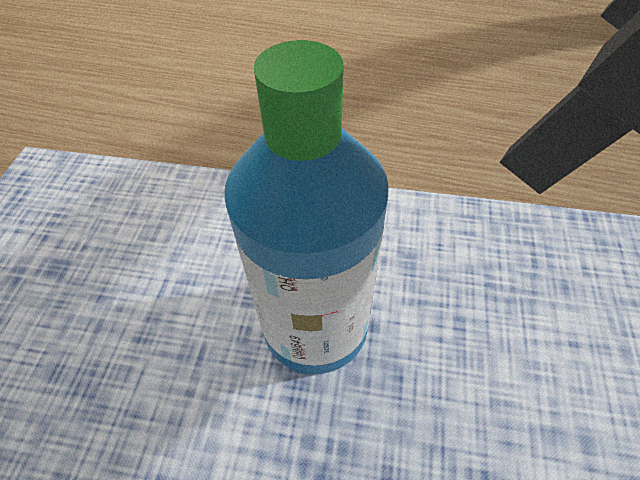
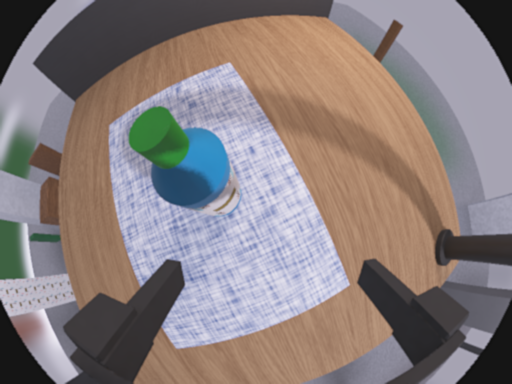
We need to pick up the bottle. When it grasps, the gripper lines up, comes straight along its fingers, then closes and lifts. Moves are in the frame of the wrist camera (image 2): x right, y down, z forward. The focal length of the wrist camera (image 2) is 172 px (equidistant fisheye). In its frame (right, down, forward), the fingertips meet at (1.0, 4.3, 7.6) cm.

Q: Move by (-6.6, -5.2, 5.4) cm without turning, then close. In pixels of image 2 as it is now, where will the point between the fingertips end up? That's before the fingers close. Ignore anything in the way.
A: (186, 180)

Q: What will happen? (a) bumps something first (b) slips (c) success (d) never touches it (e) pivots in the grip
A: c

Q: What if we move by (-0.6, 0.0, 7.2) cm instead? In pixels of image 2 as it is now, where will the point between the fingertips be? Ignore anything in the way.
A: (259, 240)

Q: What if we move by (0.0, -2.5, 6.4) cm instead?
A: (268, 213)
